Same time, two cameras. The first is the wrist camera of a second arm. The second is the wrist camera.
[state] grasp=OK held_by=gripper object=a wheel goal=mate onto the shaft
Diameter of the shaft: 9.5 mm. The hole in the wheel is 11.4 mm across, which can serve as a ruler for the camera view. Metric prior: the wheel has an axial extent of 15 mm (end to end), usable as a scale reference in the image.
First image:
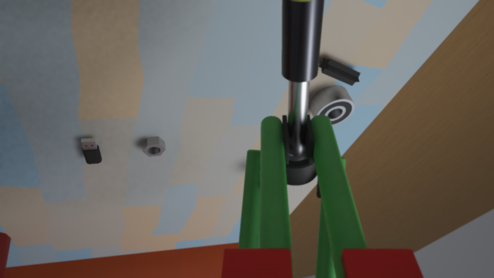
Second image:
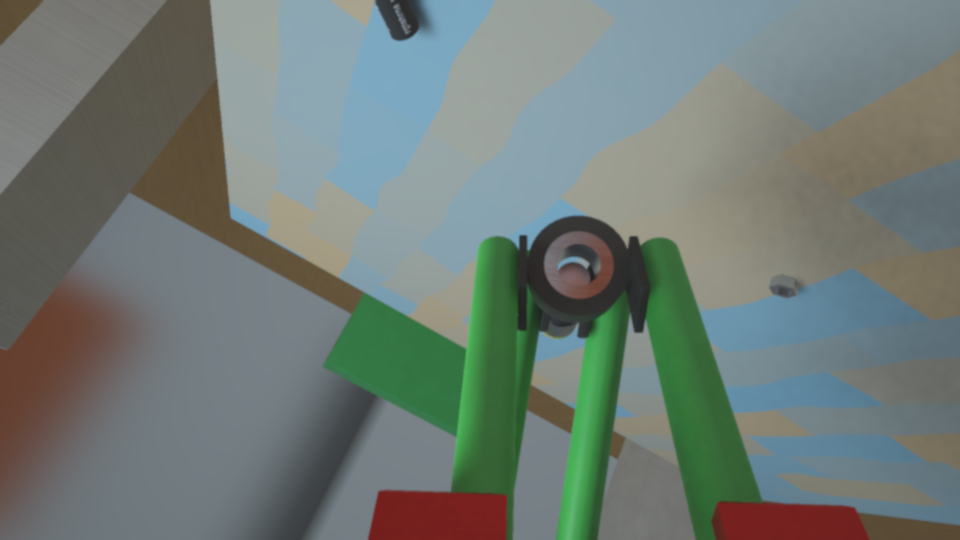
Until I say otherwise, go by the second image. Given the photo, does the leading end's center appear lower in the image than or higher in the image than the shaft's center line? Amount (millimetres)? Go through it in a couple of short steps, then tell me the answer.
Leading end at (574, 276), shaft at (573, 278)
Gap along the axis ≈ 0.2 mm
Pushed straight on, it lands at (574, 276)
Its miss has a component of 1.8 px toward the top of the picture
Scale that way ≈ 3.43 px/mm
Offset = 1.8 / 3.43 = 0.5 mm
=> 0.5 mm higher

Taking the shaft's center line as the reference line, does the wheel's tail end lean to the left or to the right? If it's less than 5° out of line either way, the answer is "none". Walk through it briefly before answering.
Leading end at (574, 276)
10 mm back along its center line: (577, 268)
If it were straight, that would be at (577, 268)
The difference has a component of 0.0 px to the left
At about 3.73 px/mm, that's 0.0 / 3.73 = 0.0 mm
Its tail end leans asin(0.0 / 10) = 0° that way
=> none

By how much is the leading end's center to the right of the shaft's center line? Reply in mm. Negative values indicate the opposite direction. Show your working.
Leading end at (574, 276), shaft at (573, 278)
Gap along the axis ≈ 0.2 mm
Pushed straight on, it lands at (574, 276)
Its miss has a component of 1.3 px to the right
Scale that way ≈ 3.53 px/mm
Offset = 1.3 / 3.53 = 0.4 mm
=> 0.4
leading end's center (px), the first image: (295, 148)
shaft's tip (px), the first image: (295, 149)
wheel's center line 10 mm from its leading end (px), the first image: (294, 161)
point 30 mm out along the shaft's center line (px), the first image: (294, 185)
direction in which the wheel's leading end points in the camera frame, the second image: [0.06, 0.22, 0.97]
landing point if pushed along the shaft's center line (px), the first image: (295, 148)
